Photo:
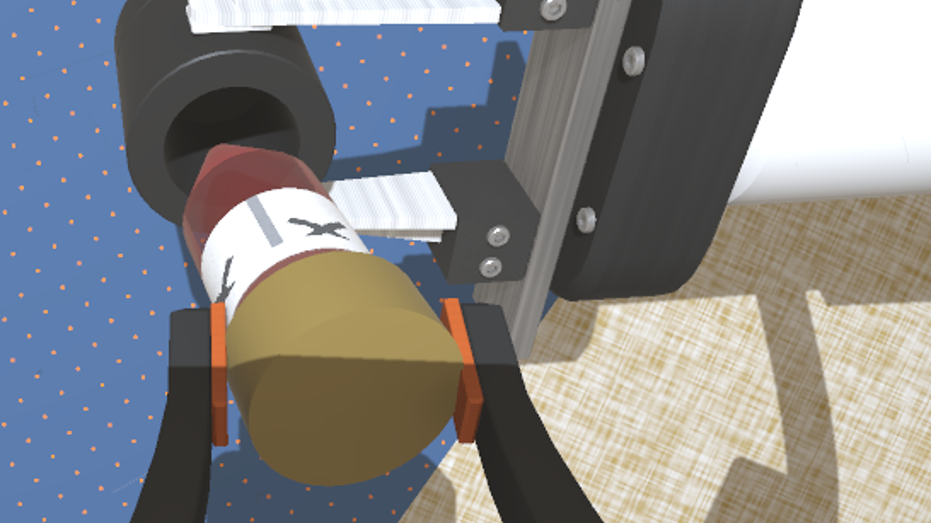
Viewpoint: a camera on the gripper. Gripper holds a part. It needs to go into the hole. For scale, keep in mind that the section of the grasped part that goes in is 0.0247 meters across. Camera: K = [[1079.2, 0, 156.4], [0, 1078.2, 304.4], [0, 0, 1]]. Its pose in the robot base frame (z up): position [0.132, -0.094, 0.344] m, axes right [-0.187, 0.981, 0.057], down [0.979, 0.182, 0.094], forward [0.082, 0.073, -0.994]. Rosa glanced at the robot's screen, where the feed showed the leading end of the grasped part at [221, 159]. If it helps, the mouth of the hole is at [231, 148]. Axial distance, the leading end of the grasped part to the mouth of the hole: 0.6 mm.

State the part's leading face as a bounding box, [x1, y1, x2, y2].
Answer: [205, 143, 237, 174]

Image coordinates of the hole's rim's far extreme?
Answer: [245, 203]

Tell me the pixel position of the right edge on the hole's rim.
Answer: [299, 131]

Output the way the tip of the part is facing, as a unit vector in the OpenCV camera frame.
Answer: [-0.20, -0.55, 0.81]

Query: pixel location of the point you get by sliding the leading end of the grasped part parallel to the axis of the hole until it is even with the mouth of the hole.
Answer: [221, 157]

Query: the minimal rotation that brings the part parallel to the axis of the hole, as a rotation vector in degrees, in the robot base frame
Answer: [4, 6, -4]

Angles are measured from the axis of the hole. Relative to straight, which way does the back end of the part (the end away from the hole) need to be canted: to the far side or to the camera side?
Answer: Far side

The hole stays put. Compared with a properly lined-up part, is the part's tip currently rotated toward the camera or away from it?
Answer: The tip is rotated 3° away from the camera.

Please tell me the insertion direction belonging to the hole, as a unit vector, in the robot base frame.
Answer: [-0.53, -0.13, -0.84]

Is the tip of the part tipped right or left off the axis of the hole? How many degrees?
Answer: left, 8°

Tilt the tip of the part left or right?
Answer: Right

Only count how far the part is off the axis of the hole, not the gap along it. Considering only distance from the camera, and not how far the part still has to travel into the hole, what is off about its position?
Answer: It is too far from the camera

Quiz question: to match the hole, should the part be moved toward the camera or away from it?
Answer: Toward it
